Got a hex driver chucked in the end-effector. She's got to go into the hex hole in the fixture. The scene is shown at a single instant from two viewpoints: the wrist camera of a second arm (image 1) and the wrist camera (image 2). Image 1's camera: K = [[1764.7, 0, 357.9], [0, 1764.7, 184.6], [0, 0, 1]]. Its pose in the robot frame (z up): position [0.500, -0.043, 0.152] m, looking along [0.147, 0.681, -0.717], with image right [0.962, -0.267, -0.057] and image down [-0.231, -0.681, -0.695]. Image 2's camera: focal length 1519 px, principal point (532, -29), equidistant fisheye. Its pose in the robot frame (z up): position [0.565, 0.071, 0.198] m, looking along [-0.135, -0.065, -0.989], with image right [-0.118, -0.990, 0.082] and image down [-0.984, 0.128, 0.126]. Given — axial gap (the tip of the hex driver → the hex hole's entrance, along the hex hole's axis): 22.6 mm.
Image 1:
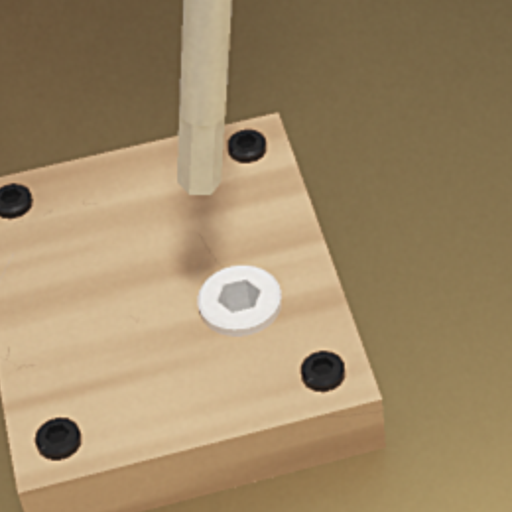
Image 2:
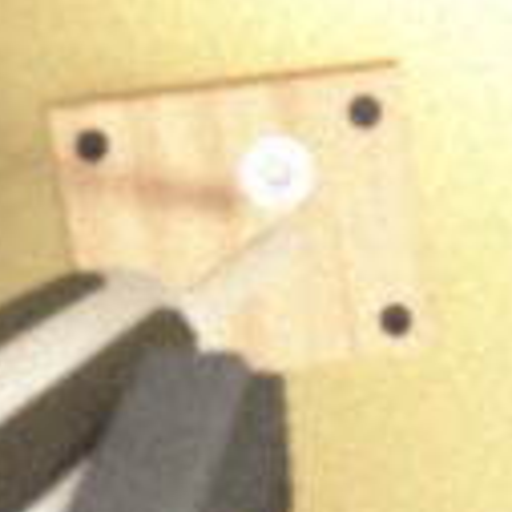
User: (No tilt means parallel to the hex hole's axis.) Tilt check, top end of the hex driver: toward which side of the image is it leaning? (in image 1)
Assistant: Right

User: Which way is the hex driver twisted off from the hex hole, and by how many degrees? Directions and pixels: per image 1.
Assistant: Clockwise, 7.5°

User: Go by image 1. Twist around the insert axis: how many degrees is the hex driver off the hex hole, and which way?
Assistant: 7.5°, clockwise

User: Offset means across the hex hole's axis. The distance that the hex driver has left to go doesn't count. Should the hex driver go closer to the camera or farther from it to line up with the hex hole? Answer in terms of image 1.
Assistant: Farther

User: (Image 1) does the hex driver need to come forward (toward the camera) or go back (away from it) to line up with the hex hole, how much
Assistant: back, 2.9 mm

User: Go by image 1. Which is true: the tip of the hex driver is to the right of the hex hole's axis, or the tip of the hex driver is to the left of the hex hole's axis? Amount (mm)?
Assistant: 2.4 mm left

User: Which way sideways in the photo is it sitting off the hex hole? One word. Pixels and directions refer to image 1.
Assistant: left

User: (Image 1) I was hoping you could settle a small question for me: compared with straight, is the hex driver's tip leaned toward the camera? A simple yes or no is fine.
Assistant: Yes

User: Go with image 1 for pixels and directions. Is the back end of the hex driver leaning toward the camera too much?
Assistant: No
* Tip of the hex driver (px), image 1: (198, 184)
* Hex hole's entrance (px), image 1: (238, 294)
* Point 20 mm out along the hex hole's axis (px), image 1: (220, 178)
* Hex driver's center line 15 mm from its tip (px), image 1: (204, 73)
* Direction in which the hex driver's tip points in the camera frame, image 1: [-0.09, 0.77, 0.64]
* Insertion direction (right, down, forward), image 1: [0.06, 0.69, 0.72]
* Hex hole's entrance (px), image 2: (275, 173)
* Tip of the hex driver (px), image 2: (285, 236)
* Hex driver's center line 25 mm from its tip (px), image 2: (248, 267)
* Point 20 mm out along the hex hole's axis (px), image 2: (262, 213)
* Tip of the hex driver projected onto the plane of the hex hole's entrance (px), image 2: (297, 189)
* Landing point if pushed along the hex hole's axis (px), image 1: (222, 316)

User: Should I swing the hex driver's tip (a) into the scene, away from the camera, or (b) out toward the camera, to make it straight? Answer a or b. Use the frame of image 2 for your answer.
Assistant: b

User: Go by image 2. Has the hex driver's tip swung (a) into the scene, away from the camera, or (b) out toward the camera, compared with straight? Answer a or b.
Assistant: a

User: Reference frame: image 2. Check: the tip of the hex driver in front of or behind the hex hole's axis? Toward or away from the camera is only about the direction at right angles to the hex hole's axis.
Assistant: Behind

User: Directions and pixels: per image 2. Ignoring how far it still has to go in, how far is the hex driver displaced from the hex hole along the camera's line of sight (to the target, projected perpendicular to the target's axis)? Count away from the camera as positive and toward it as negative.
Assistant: +1.3 mm
